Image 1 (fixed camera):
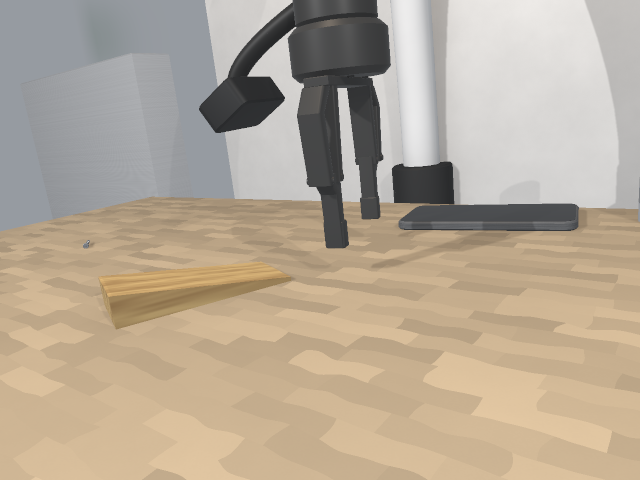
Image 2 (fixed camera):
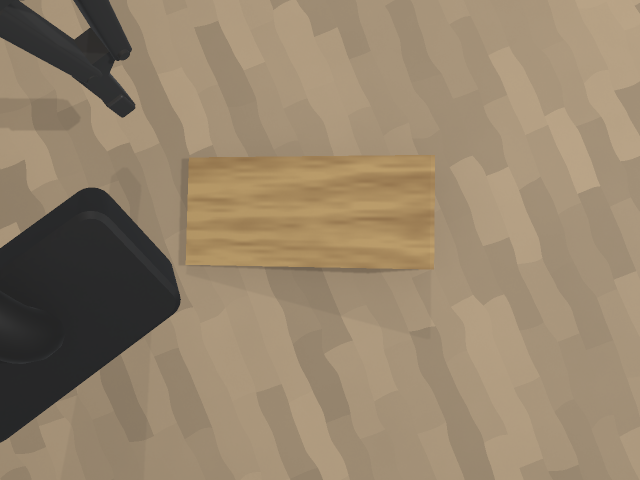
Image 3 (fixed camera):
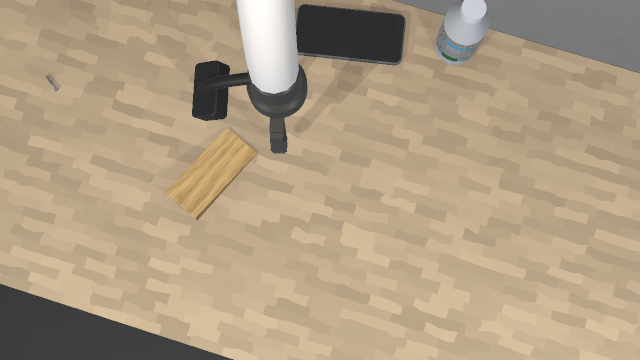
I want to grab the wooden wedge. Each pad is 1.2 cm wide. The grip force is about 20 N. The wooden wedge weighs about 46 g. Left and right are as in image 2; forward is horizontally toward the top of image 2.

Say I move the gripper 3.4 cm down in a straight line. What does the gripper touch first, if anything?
The table
